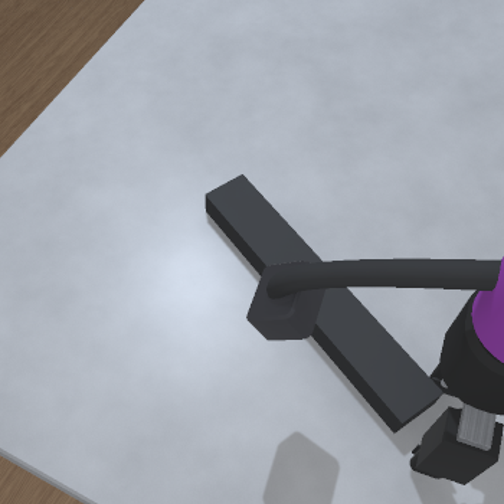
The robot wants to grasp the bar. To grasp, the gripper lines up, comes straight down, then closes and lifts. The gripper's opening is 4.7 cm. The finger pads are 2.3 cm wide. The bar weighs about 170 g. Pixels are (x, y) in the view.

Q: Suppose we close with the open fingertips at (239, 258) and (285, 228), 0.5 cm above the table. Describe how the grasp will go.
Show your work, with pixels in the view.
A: Way in: clear.
The fingers overlap it by 1.7 cm from their tips.
Width at the pads: 3.7 cm
Once gripped, the pads press on it head-on.
Weight: about 170 g
Center of mass: (311, 292), 6.0 cm horizontally from the middle of where it's gripped
The pads can hold that.
Answer: It's held firmly, and lifts cleanly.
